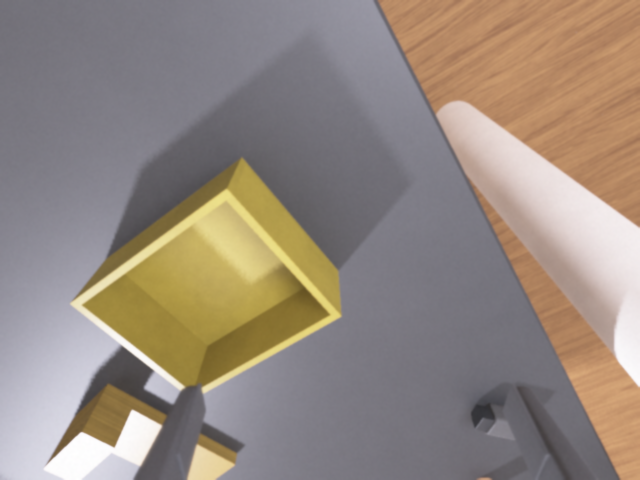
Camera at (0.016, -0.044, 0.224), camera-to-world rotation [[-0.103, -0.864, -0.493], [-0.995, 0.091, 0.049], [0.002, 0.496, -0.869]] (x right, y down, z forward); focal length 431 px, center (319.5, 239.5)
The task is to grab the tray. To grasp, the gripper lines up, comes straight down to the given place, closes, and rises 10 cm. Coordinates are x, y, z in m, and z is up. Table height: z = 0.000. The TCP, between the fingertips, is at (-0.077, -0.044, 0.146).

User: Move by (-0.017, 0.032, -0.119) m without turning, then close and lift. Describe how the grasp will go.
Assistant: It's held firmly, and lifts cleanly.

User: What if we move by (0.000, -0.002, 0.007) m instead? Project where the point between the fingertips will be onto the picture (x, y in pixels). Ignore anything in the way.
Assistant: (366, 420)

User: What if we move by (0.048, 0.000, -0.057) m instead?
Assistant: (333, 152)

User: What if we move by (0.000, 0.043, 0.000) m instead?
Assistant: (197, 408)

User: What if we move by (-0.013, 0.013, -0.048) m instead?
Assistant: (313, 319)

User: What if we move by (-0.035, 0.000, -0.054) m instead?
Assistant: (351, 348)

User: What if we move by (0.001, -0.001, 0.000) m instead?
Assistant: (358, 394)

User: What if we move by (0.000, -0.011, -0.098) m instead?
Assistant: (363, 222)
